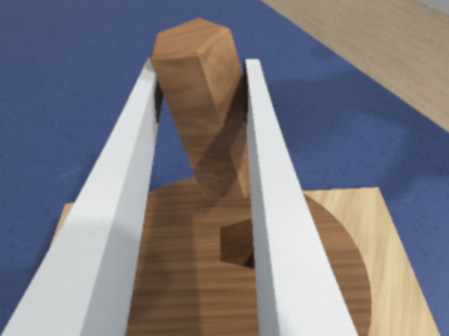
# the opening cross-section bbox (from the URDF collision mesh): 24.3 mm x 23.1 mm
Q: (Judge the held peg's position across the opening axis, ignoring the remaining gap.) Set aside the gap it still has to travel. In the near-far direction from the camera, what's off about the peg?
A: It's too far from the camera.
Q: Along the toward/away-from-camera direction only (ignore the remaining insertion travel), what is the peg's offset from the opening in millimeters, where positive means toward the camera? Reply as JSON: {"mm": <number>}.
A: {"mm": -3}
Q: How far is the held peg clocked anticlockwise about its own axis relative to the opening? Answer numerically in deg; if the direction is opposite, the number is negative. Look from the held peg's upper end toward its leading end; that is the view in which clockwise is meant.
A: -1
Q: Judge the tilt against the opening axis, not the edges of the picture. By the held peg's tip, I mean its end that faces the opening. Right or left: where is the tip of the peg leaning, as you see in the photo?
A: right
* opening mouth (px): (248, 242)
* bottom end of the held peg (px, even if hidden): (233, 177)
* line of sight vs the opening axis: 40°
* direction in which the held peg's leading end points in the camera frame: [0.25, 0.82, 0.52]
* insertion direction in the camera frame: [0.04, 0.84, 0.54]
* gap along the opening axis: 29 mm
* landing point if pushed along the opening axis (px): (236, 235)
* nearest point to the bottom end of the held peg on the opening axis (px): (246, 184)
